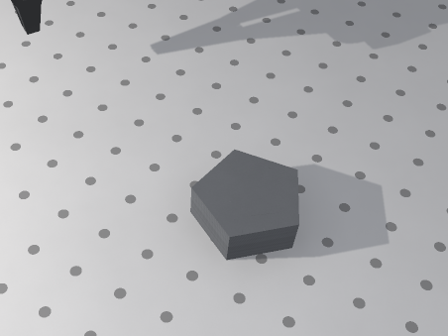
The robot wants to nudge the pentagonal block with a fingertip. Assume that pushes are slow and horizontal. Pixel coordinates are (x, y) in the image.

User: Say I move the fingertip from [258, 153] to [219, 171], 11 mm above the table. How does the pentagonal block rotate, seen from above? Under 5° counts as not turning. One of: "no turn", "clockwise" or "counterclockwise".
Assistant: counterclockwise
